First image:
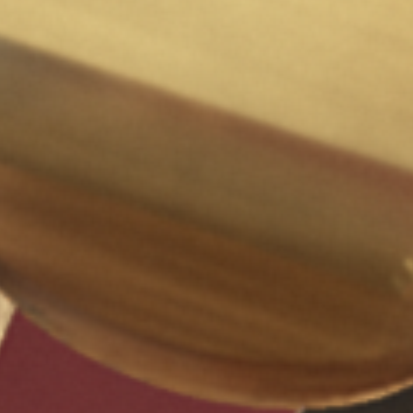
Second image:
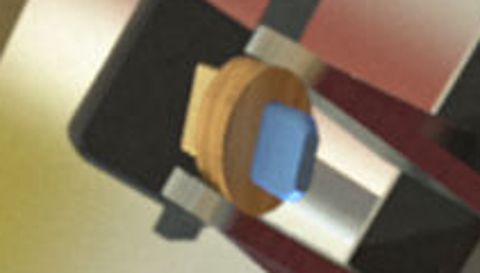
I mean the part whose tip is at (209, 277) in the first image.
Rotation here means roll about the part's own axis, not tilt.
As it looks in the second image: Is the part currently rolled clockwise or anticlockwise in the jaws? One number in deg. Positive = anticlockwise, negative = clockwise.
19
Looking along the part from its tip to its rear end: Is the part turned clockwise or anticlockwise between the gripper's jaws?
Anticlockwise
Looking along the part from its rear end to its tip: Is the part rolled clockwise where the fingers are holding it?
Yes
